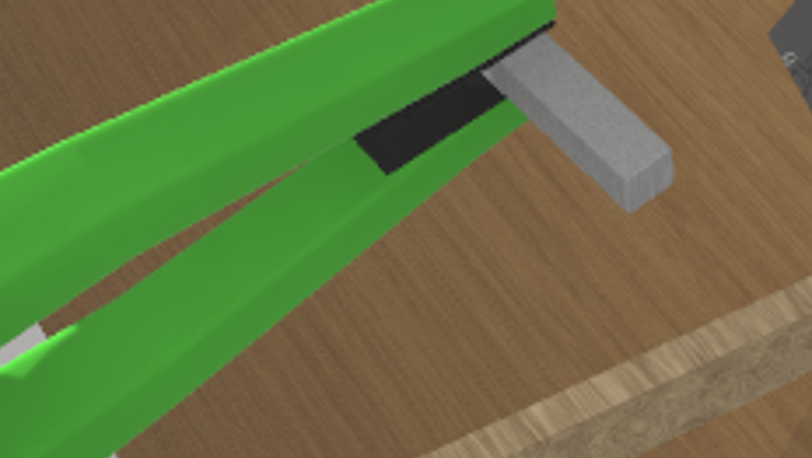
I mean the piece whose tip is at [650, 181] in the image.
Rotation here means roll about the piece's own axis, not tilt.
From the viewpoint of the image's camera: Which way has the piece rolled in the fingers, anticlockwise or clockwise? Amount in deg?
2 deg anticlockwise
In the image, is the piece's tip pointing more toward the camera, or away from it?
toward
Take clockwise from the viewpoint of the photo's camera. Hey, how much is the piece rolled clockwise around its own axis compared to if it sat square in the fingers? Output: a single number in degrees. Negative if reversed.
-2
